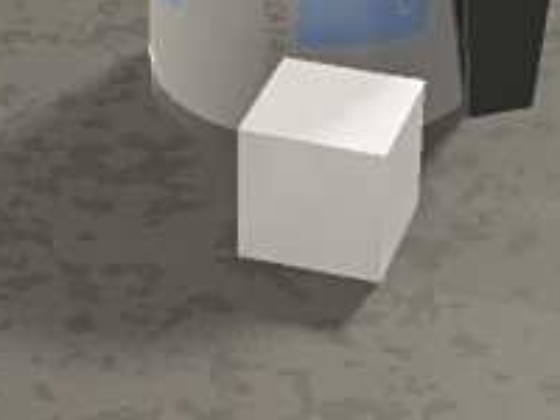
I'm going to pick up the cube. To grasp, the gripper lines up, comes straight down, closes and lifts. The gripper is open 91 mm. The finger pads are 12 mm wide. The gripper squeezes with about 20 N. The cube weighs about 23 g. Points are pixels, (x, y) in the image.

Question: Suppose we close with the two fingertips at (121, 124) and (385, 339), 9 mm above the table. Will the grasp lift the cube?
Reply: No.
